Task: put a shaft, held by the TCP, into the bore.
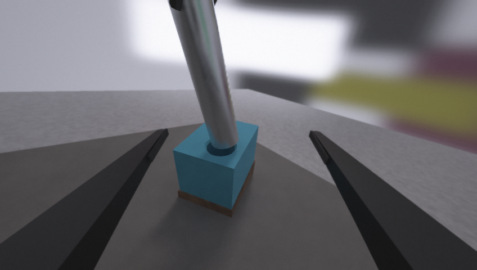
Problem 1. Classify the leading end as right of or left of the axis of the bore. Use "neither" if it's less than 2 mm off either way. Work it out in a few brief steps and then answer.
Leading end at [225, 140], bore at [220, 145]
Gap along the axis ≈ 5.9 mm
Pushed straight in, it lands at [225, 145]
Its miss has a component of 4.5 px right
Scale that way ≈ 1.0 px/mm
Offset = 4.5 / 1.0 = 4.5 mm
Final answer: right

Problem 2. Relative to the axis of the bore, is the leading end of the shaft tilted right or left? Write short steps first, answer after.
Leading end at [225, 140]
50 mm back along its center line: [213, 93]
If it were straight, that would be at [226, 91]
The difference has a component of 12.8 px left
At about 1.21 px/mm, that's 12.8 / 1.21 = 10.6 mm
Its back end leans asin(10.6 / 50) = 12° that way, so its leading end points right
Final answer: right

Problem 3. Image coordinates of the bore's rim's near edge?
[220, 154]

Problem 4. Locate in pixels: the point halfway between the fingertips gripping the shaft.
[192, 13]

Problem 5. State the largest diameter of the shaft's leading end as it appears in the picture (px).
25

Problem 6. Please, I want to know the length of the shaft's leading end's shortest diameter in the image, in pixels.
15

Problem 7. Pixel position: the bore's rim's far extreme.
[221, 137]

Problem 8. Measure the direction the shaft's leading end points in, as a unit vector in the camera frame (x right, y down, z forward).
[0.15, 0.81, 0.57]
